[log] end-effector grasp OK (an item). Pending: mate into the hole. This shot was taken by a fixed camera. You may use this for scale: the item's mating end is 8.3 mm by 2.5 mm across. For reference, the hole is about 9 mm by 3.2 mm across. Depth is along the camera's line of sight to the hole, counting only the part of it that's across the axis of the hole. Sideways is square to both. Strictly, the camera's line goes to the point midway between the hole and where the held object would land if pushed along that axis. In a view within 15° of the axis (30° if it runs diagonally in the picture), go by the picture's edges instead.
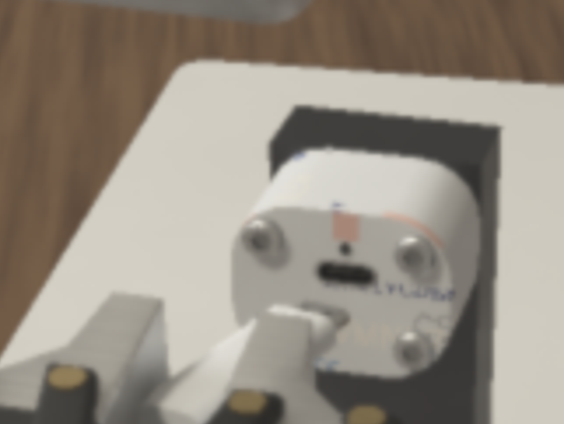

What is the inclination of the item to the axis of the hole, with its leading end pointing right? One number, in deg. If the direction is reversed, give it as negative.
14
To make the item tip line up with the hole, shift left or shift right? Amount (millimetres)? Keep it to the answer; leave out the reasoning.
0.3 mm left
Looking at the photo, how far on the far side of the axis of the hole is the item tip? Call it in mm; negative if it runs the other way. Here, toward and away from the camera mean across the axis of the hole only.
-3.2
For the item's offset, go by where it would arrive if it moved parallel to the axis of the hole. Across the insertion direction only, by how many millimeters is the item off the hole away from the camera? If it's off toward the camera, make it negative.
-3.2 mm
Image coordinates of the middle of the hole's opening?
x=345, y=274
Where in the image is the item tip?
x=326, y=311
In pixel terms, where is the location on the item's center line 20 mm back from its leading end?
x=260, y=358
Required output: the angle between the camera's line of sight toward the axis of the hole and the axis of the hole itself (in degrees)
29
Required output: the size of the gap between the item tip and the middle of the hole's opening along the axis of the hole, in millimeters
18.6
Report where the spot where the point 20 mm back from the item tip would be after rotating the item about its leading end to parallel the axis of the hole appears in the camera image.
x=290, y=374
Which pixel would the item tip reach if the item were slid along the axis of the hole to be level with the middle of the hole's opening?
x=356, y=259
